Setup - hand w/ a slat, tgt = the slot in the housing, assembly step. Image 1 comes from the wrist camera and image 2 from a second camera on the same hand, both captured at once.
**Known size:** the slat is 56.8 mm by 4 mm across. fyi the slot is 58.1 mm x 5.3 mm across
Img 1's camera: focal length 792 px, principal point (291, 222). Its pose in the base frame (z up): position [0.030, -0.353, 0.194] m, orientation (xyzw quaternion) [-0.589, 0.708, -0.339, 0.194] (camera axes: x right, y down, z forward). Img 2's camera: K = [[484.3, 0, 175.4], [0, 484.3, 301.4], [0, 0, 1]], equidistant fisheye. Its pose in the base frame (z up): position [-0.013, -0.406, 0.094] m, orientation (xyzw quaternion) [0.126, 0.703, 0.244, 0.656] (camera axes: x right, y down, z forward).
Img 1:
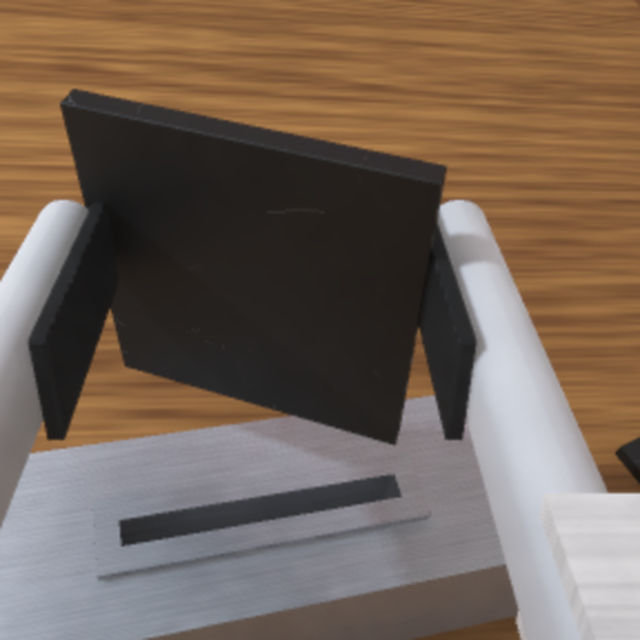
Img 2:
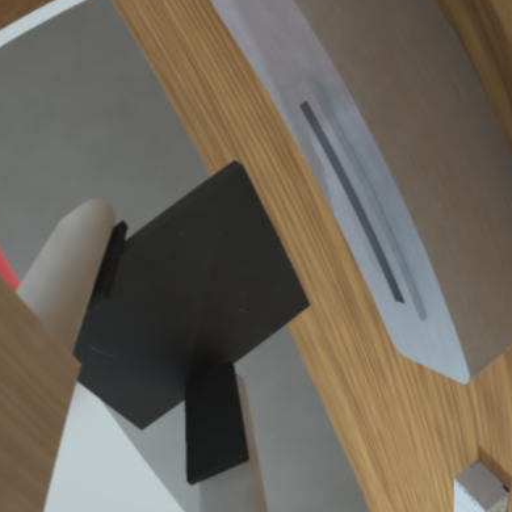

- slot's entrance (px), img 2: (356, 205)

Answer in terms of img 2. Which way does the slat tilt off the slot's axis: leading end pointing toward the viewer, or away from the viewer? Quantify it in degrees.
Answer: toward, 3 degrees

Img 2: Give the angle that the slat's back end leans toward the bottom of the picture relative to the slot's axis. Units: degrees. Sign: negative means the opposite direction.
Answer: 6

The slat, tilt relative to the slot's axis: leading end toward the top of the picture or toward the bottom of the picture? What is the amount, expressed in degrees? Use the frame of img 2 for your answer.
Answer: up, 6 degrees
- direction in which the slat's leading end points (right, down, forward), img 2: [0.80, -0.60, -0.03]
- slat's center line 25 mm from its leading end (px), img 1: (254, 317)
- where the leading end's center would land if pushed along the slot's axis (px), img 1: (249, 446)
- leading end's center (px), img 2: (278, 241)
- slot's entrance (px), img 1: (265, 508)
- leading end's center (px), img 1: (258, 396)
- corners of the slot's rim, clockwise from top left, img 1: (118, 520), (394, 473), (402, 496), (121, 546)
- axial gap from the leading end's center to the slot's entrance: 19 mm
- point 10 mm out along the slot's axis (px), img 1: (270, 484)

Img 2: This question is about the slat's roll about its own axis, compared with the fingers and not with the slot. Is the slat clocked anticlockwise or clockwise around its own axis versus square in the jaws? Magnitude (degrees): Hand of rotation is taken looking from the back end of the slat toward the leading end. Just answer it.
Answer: clockwise, 19 degrees

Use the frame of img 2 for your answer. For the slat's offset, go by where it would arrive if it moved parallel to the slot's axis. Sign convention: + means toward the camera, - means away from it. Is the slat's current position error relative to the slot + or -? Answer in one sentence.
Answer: The error is -.

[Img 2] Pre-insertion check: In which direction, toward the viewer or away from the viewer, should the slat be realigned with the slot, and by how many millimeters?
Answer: Toward the viewer, 14 mm

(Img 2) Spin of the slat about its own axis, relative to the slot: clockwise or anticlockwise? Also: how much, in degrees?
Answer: clockwise, 32 degrees
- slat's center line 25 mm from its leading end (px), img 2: (205, 296)
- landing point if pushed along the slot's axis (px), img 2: (334, 208)

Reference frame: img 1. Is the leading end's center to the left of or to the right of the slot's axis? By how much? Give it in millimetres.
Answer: left, 6 mm
